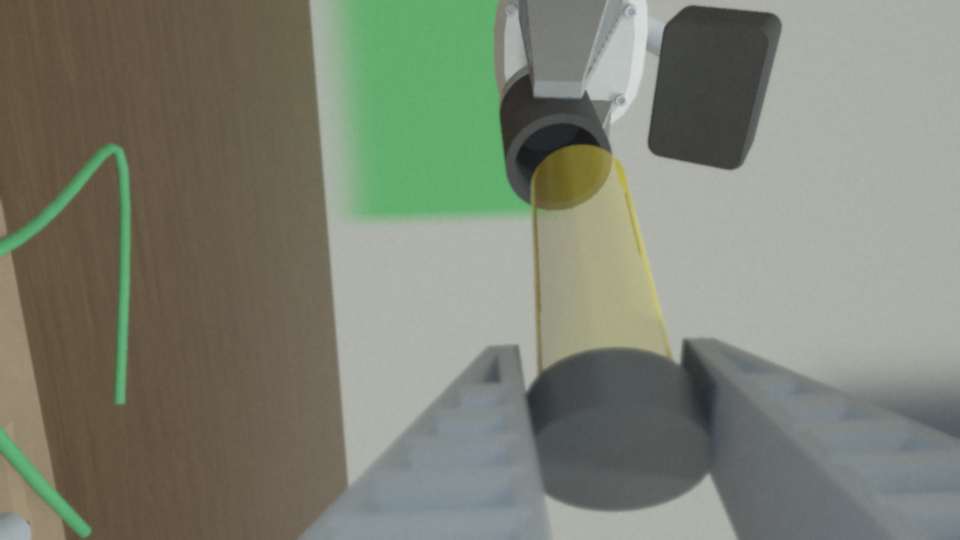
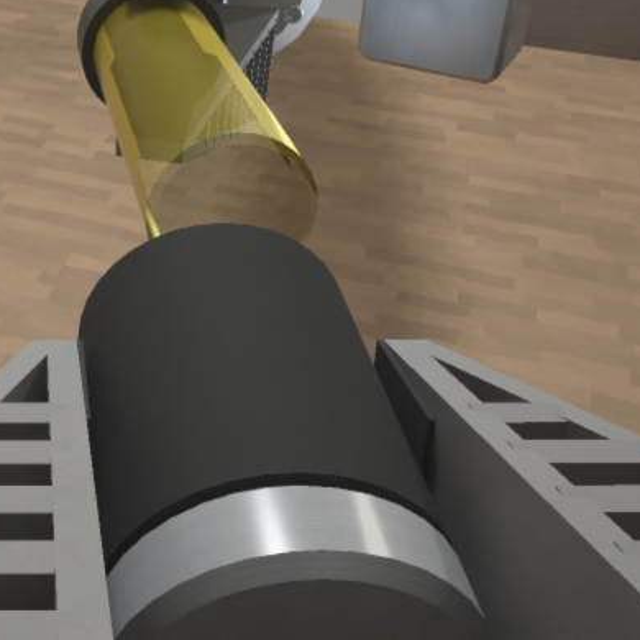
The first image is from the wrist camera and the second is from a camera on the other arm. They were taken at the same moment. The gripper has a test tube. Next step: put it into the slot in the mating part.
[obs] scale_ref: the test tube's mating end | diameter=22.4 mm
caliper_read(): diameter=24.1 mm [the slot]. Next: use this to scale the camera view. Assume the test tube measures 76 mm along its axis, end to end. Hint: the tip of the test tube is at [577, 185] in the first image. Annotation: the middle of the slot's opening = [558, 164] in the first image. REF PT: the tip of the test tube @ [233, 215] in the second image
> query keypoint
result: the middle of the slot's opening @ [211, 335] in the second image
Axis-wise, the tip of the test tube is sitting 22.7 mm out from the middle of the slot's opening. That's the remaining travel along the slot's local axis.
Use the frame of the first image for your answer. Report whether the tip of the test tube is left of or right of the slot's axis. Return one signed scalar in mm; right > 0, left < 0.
3.2
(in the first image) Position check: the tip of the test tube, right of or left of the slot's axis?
Right
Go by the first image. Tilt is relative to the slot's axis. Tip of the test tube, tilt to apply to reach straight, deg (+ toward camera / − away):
-1.6°
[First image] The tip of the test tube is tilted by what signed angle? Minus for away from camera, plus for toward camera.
+1.6°
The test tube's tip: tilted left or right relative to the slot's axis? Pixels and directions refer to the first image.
Right
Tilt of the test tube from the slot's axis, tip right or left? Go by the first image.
Right
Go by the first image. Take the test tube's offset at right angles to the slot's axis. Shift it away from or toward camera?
Away
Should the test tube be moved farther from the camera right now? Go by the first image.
Yes
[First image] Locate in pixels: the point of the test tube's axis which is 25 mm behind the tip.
[587, 249]
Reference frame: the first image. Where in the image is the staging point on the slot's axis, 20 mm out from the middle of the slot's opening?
[568, 201]
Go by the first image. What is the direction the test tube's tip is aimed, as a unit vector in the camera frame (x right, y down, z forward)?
[0.04, -0.64, 0.77]
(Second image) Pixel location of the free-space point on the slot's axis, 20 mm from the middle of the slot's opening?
[187, 236]
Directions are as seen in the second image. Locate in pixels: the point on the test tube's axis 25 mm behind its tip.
[195, 138]
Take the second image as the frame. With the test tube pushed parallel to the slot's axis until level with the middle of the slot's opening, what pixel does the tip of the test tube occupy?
[268, 325]
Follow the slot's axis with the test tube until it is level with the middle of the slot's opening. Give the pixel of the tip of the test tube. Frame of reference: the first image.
[565, 143]
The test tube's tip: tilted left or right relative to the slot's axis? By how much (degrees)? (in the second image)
4.0° right
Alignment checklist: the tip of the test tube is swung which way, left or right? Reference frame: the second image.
right
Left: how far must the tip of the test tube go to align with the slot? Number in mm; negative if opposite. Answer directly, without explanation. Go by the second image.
6.3
